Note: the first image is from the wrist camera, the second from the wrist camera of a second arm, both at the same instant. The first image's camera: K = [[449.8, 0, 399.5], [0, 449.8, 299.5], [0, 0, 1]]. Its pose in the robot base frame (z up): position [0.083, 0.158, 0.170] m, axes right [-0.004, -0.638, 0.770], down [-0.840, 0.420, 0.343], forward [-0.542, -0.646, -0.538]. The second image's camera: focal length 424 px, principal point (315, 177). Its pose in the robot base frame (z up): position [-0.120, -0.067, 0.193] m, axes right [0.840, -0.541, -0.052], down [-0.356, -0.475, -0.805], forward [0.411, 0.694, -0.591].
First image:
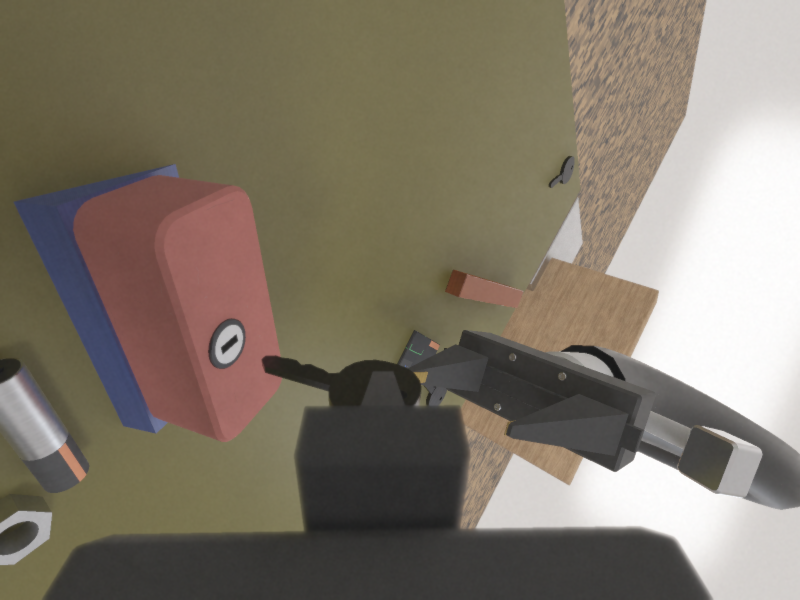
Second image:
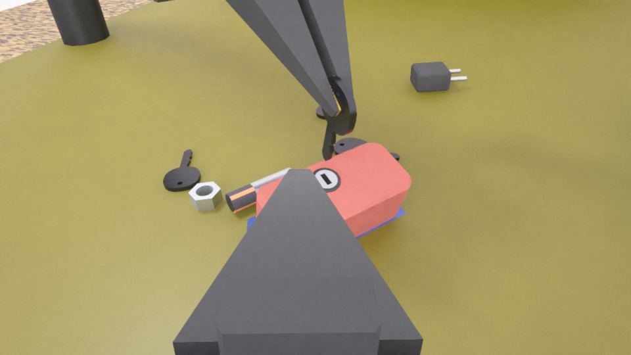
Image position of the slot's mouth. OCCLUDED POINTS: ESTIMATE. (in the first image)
(229, 344)

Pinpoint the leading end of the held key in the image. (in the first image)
(263, 360)

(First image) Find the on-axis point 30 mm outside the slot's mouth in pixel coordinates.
(304, 364)

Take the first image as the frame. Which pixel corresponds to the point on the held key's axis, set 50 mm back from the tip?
(405, 401)

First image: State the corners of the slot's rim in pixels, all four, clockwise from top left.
(220, 347), (236, 333), (238, 340), (222, 354)

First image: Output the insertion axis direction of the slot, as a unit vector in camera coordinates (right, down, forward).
[-0.93, -0.19, 0.31]

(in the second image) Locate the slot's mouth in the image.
(326, 179)

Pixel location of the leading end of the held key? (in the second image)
(326, 159)

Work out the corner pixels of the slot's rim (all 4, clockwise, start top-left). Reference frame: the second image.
(319, 175), (324, 173), (332, 183), (327, 185)

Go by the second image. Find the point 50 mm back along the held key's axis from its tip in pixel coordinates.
(340, 90)

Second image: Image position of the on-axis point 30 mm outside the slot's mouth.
(333, 144)

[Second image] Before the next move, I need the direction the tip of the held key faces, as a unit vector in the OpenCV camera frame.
[-0.11, 0.60, 0.79]

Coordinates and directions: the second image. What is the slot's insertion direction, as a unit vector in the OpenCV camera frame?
[-0.12, 0.62, 0.78]

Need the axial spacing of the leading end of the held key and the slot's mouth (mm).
16 mm

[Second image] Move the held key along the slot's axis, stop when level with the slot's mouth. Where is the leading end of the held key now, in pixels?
(322, 176)

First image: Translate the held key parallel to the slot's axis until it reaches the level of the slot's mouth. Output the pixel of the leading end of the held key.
(225, 349)

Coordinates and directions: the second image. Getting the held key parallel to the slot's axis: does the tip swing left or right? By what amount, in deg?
0°

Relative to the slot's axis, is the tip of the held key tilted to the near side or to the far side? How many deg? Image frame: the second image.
Far side, 1°

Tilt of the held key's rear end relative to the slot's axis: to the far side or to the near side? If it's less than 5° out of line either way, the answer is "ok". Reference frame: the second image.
ok

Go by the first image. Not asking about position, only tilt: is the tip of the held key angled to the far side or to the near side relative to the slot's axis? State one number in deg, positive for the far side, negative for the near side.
-1

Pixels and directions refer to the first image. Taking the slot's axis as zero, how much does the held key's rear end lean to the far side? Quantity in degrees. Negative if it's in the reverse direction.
+1
